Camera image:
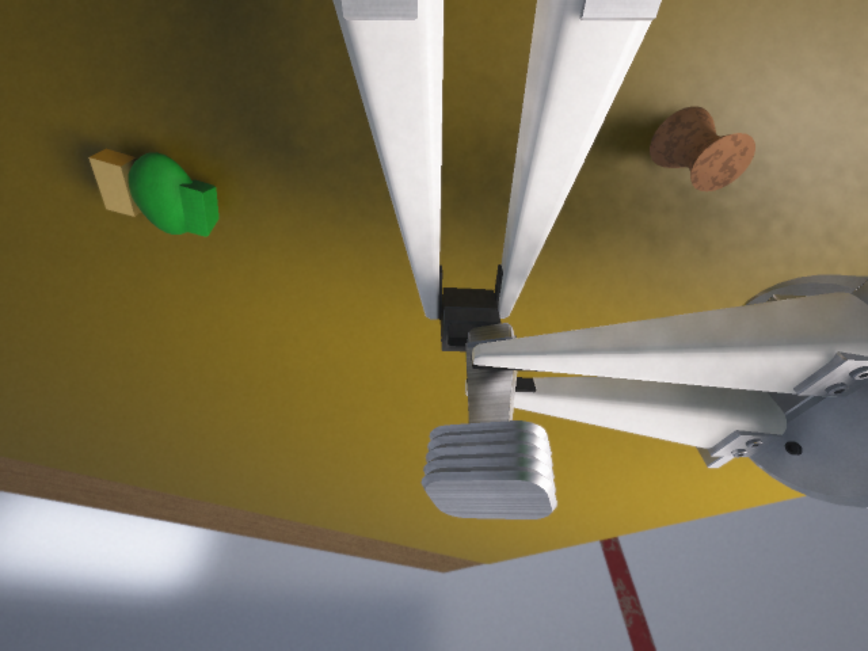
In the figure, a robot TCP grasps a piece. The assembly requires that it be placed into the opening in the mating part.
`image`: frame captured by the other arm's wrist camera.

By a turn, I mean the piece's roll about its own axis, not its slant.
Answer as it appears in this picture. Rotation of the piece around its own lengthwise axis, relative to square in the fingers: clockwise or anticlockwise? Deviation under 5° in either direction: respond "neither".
anticlockwise
